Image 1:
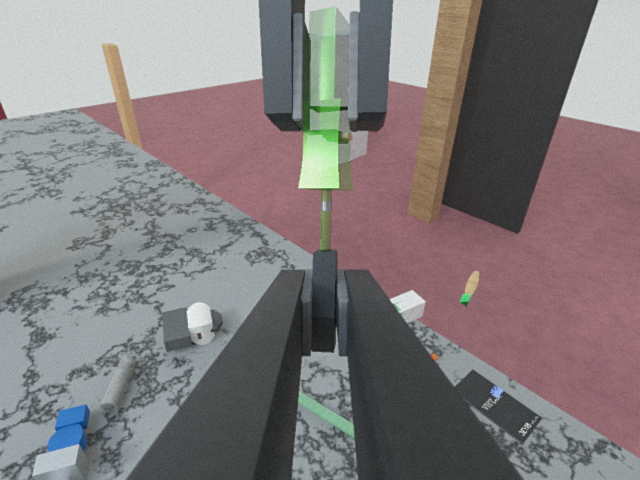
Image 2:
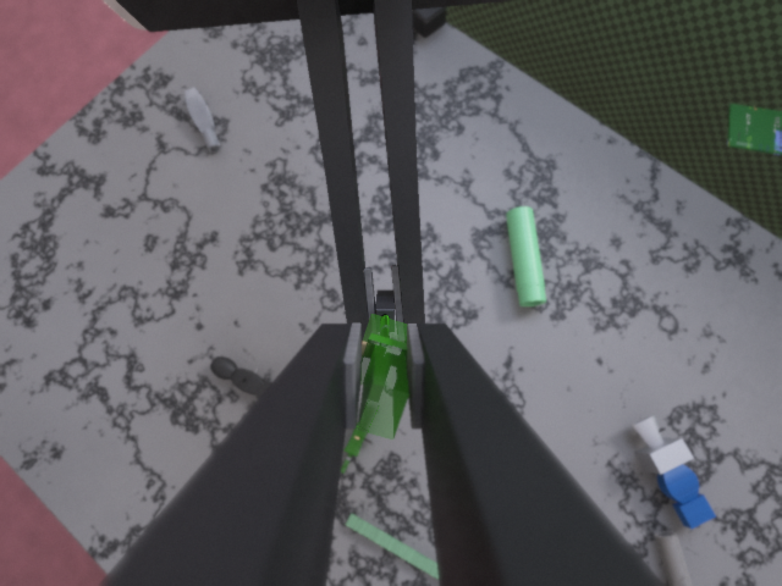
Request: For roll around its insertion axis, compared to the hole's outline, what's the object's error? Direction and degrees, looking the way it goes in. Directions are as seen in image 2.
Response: Clockwise 17.1°

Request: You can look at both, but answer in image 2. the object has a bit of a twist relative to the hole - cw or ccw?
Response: cw

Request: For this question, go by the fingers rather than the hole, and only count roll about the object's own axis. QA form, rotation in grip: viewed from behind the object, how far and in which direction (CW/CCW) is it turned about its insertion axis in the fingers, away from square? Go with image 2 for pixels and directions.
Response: 17.1° CW

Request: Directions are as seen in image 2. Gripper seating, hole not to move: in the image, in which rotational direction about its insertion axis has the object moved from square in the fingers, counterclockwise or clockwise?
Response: Clockwise
